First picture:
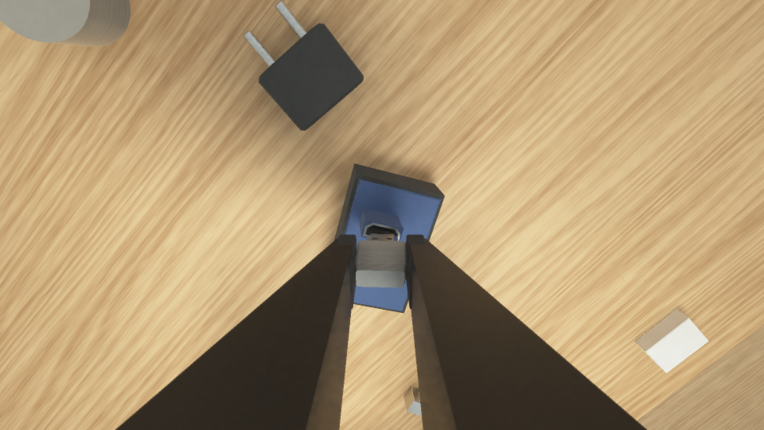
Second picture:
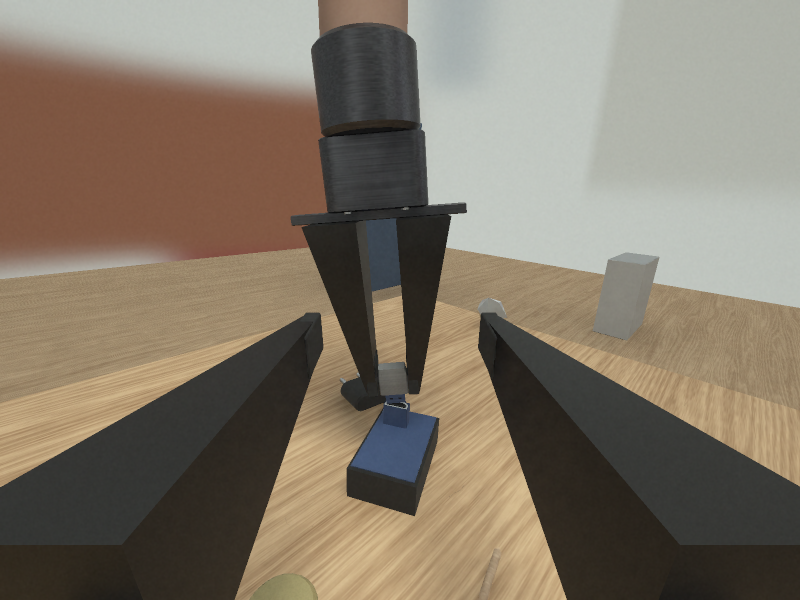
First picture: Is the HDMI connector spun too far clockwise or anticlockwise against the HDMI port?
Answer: anticlockwise
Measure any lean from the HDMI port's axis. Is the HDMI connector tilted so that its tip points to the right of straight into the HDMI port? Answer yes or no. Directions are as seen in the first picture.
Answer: yes
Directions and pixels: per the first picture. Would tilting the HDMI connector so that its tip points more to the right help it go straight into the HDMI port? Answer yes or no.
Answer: no
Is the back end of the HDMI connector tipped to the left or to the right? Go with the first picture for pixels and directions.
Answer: left
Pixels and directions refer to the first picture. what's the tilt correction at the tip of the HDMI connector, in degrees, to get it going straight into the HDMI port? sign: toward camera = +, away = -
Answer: -4°
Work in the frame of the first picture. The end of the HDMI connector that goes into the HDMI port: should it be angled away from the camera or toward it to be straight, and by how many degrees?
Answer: Away from the camera, 4°
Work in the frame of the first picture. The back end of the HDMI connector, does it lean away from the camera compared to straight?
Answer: Yes
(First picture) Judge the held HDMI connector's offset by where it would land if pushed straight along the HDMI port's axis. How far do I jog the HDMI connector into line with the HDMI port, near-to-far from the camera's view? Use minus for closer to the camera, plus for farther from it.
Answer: -1.1 mm
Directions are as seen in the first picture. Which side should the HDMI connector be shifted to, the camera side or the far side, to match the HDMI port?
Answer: The camera side, 1.1 mm.
